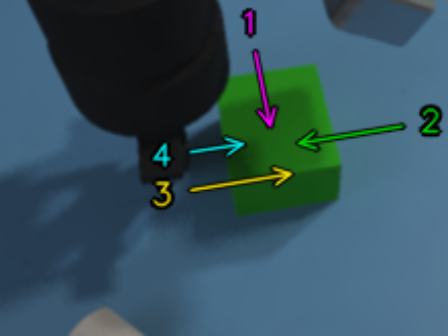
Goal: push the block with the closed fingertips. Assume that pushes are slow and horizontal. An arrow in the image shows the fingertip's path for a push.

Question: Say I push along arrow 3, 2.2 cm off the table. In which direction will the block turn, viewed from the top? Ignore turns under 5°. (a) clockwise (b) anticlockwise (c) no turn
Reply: b
